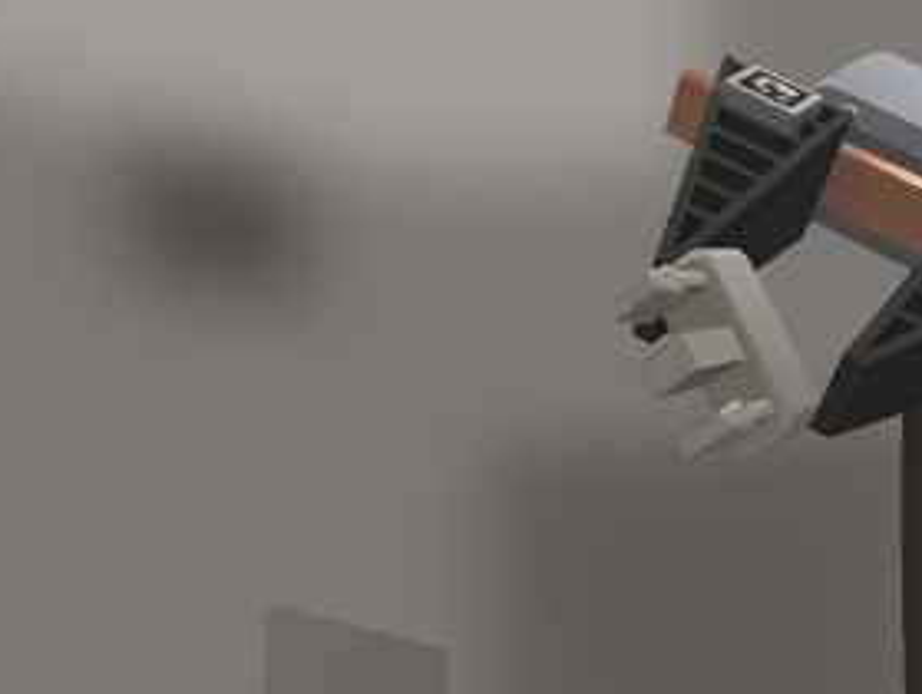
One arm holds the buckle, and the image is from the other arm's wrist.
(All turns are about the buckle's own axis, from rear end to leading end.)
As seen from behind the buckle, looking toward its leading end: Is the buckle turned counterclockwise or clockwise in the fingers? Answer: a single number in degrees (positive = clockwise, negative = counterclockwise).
-32
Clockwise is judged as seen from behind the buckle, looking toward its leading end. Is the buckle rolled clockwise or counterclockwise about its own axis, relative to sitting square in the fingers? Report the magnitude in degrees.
counterclockwise, 32 degrees
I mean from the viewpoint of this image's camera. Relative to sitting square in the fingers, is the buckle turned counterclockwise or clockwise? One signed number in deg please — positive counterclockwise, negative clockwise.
-32
